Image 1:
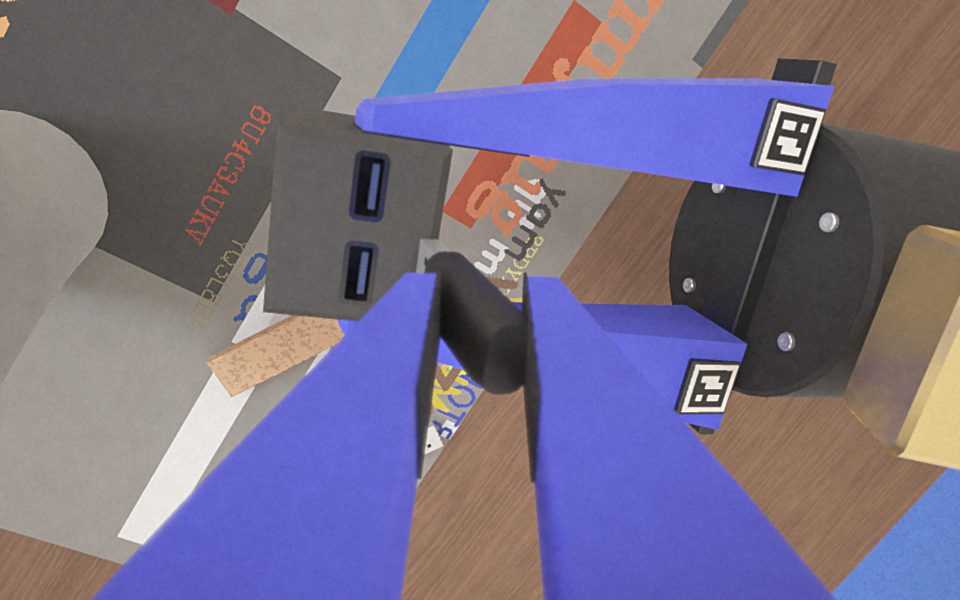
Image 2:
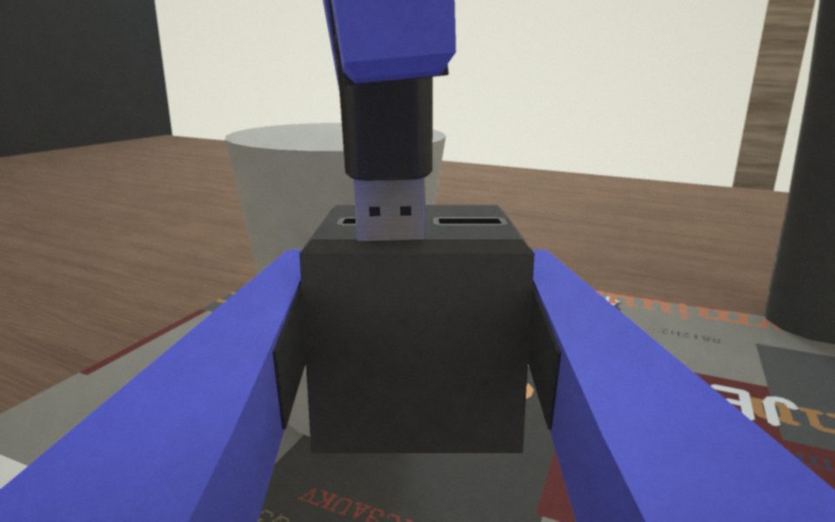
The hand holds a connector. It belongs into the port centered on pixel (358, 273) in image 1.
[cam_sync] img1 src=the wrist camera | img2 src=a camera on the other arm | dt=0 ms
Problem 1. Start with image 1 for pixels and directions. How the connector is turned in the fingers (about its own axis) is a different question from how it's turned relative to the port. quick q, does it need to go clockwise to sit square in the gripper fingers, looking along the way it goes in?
no

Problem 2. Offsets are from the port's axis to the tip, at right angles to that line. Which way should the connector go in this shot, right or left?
It should go left.

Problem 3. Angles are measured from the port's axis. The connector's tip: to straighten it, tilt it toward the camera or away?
Away, by 4°.

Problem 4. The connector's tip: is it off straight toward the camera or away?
Toward, by 4°.

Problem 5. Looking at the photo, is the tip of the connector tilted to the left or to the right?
To the left.

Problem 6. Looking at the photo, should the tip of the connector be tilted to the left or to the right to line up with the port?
To the right.

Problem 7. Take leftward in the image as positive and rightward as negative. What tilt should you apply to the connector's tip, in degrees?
-11°
